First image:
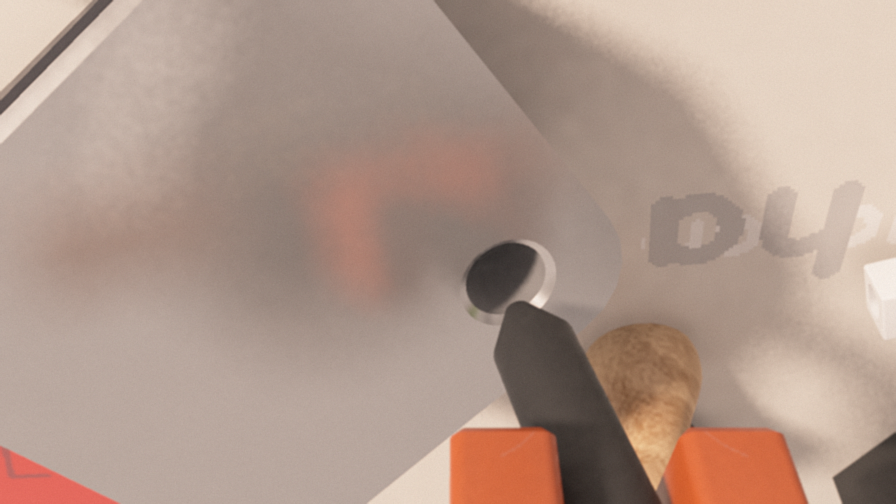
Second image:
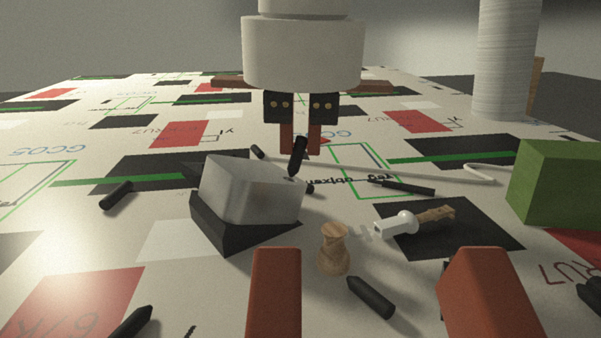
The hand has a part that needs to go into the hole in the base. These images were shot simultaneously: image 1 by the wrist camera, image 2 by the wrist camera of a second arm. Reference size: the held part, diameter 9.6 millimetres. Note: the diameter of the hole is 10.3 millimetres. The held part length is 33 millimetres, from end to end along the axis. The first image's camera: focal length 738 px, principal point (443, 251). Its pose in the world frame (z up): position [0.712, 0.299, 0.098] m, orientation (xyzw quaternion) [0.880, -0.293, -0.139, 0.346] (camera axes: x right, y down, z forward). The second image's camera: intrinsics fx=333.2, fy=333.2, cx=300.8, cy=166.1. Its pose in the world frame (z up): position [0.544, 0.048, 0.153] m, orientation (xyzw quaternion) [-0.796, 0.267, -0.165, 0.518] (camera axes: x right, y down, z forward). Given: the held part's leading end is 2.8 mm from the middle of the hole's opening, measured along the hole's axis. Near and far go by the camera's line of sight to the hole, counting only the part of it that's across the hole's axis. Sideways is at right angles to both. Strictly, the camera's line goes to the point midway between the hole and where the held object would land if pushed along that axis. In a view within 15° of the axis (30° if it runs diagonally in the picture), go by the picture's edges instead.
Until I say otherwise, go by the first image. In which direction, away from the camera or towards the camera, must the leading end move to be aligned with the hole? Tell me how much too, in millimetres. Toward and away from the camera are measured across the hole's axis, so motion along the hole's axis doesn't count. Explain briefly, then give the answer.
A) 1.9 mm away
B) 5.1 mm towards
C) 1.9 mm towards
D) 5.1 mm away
The first image: leading end at (517, 309), hole at (508, 283)
The second image: leading end at (290, 176), hole at (289, 179)
Let g be the gap along the axis, d the offset away from the first image's camera, and s the offset to the right in the first image
s ≈ -0.7 mm
In the first image it looks 3.2 mm out along the axis: 0.61 g + 0.79 d + 0.01 s = 3.2
In the second image it looks 2.3 mm out along the axis: 0.97 g - 0.2 d + 0.11 s = 2.3
Solving: g = 2.8 mm, d = 1.9 mm
Answer: C
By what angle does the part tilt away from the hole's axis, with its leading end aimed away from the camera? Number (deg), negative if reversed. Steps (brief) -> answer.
If it were straight, the part would be seen about 40° from end-on
It's seen about 51° from end-on
Its tail end leans 51 - 40 = 11° away from the camera, so its leading end points towards the camera
Answer: -11
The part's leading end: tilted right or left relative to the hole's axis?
right
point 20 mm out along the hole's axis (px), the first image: (574, 390)
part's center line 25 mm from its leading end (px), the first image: (601, 496)
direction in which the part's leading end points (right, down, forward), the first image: [-0.25, -0.65, 0.72]
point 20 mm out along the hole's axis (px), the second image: (296, 155)
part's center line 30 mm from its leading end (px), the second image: (301, 141)
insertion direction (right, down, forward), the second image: [-0.28, 0.94, 0.18]
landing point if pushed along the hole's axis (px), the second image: (289, 179)
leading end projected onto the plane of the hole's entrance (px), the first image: (509, 297)
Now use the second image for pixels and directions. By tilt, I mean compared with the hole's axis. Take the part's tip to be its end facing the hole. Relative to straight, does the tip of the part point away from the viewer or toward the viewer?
away
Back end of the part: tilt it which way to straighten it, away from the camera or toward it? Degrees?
Away from the camera, 12°
